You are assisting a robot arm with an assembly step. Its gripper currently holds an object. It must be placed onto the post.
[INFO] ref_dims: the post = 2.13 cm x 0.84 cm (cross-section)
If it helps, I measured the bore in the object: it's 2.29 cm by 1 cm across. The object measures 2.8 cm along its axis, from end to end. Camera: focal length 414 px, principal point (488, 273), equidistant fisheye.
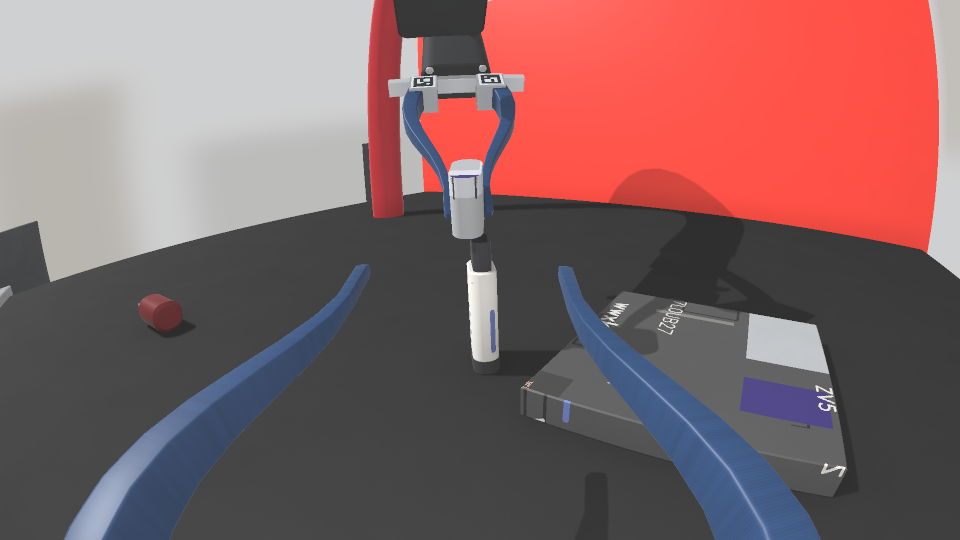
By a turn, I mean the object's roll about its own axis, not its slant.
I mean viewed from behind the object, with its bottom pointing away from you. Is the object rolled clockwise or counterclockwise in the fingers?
clockwise
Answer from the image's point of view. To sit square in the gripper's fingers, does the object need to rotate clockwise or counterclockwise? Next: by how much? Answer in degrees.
counterclockwise, 7°
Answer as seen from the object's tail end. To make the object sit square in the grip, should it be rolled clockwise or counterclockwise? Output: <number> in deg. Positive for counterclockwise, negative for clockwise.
7
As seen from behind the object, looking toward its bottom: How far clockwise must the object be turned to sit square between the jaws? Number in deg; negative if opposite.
-7
